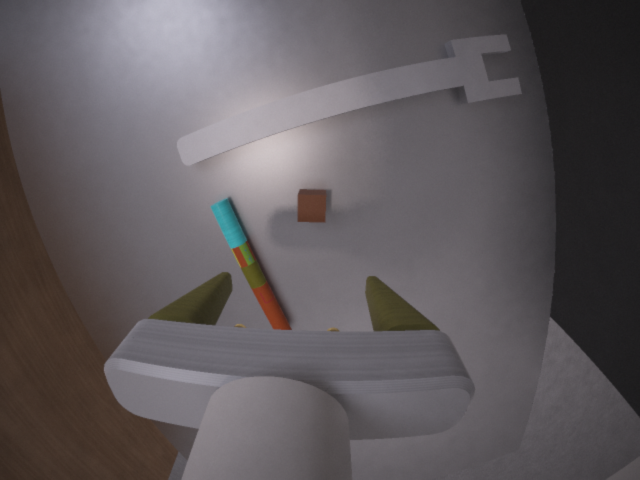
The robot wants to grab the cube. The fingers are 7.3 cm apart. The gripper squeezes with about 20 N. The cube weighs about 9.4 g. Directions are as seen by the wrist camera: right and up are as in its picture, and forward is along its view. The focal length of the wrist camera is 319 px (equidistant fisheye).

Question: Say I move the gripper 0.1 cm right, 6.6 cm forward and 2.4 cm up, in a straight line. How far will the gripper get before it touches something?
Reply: All the way
